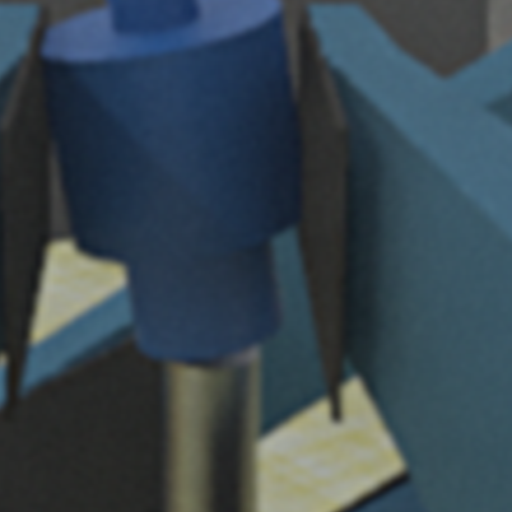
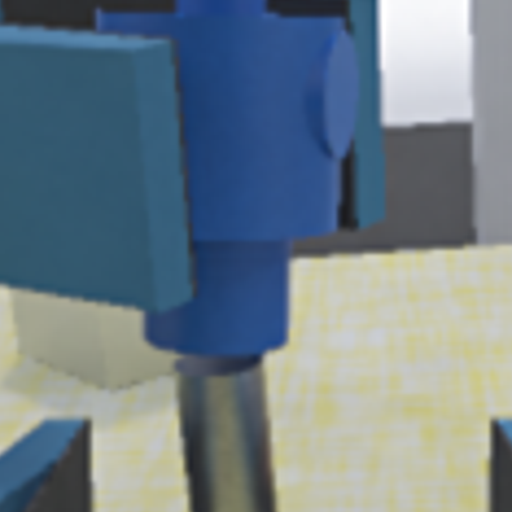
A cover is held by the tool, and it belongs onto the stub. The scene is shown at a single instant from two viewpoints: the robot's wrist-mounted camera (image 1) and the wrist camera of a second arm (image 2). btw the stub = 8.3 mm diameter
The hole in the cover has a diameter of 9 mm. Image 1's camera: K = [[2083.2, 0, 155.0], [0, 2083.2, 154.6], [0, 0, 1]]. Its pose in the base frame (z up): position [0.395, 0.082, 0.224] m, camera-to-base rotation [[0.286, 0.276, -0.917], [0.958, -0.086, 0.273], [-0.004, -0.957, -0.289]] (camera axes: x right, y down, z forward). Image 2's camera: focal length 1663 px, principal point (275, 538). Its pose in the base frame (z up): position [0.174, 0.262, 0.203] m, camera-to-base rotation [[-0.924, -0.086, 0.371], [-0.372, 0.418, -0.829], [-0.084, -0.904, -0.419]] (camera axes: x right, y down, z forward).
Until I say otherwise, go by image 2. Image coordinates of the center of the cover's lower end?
(216, 342)
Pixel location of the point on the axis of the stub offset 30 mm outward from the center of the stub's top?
(182, 12)
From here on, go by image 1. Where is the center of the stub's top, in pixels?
(211, 351)
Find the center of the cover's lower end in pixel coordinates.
(211, 332)
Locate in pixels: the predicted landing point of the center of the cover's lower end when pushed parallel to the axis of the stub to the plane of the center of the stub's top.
(211, 351)
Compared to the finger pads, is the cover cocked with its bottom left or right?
Right
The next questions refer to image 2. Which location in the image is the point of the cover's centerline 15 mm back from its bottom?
(218, 170)
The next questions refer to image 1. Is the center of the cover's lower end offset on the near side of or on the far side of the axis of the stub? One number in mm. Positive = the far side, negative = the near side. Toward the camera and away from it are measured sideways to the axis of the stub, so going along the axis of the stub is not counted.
0.0
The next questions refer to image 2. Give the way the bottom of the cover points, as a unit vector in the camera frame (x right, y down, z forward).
[-0.02, 0.95, 0.30]
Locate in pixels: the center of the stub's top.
(218, 361)
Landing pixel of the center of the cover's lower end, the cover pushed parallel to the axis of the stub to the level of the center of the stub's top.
(218, 361)
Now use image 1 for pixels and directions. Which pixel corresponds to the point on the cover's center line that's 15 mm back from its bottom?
(182, 168)
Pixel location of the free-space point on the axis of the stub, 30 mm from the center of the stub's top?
(212, 12)
